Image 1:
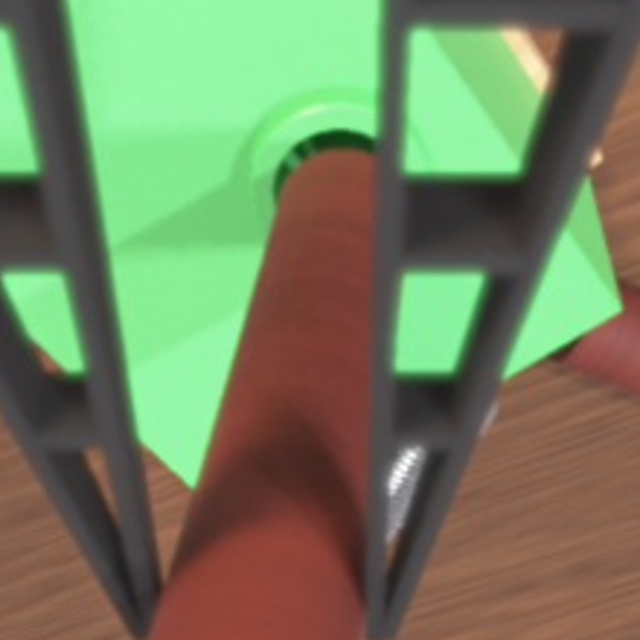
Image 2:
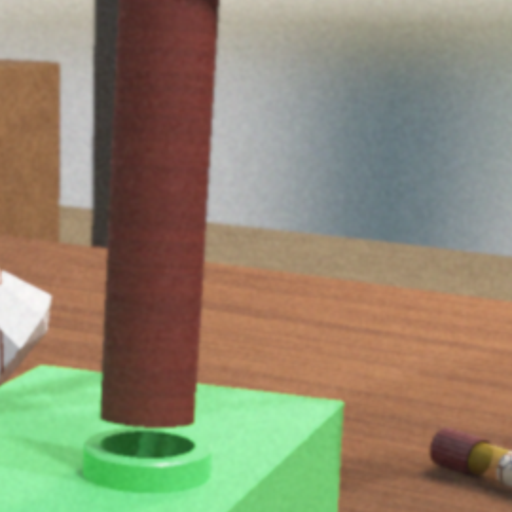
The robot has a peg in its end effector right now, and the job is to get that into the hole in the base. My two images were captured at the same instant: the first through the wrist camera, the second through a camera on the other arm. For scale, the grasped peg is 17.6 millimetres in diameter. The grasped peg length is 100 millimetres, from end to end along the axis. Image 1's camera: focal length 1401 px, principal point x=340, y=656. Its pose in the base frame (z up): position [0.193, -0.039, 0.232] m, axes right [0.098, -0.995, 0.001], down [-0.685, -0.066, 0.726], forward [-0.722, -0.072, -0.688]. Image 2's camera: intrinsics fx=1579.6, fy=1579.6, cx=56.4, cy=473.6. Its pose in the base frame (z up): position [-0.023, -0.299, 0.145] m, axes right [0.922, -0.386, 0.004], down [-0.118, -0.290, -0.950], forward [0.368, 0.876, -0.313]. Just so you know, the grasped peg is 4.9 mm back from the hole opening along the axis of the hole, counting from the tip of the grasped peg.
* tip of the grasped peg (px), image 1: x=344, y=215
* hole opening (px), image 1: x=339, y=192
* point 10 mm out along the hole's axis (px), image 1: x=339, y=231
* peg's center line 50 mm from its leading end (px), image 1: x=302, y=418
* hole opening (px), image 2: x=147, y=444
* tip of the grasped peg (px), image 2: x=146, y=420
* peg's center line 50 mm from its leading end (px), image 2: x=161, y=142
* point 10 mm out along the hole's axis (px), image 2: x=148, y=392
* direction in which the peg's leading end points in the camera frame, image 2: [-0.04, 0.98, 0.19]
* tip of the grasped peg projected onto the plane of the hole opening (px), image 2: x=146, y=445
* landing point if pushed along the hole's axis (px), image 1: x=343, y=196
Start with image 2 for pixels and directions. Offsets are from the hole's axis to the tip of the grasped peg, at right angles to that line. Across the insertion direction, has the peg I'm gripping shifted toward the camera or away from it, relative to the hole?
It has shifted toward the camera.
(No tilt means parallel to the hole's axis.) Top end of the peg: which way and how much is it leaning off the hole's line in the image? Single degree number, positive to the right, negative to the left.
2°
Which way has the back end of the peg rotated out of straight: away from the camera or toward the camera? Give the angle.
Away from the camera, 7°
